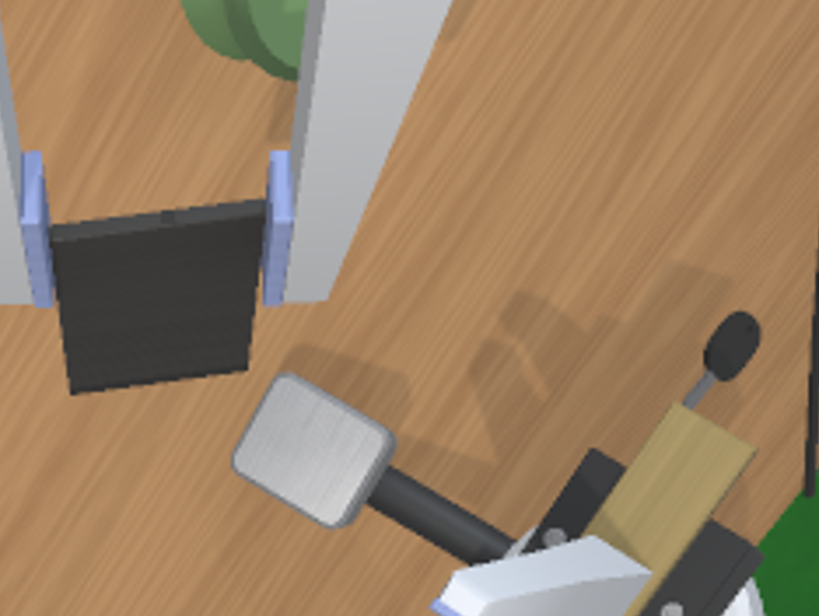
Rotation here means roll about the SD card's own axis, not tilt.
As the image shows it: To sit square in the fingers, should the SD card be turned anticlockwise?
no

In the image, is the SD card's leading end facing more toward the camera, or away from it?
away

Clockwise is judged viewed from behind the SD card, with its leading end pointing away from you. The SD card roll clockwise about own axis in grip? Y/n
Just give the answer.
no

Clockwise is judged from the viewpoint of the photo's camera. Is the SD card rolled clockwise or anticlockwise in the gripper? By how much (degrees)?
8° anticlockwise
